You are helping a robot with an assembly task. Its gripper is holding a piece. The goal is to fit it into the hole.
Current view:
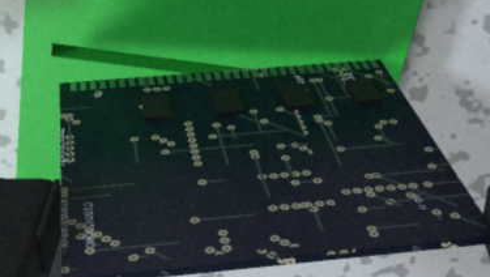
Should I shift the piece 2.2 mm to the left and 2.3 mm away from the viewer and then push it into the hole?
No. Swing the piece's back end 7° to the left, pivoting on its leading end. Twist it 9° clockwise, as seen from its back end. Then make that move, and guide it straight in.
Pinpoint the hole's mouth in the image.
[213, 70]
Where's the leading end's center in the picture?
[223, 73]
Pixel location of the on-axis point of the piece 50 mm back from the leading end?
[270, 213]
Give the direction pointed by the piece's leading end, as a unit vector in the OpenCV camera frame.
[-0.15, -0.53, 0.84]
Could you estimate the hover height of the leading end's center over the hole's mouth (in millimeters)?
6.1 mm
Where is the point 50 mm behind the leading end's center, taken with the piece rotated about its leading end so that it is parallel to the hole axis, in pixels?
[233, 213]
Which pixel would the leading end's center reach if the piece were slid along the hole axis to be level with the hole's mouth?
[222, 60]
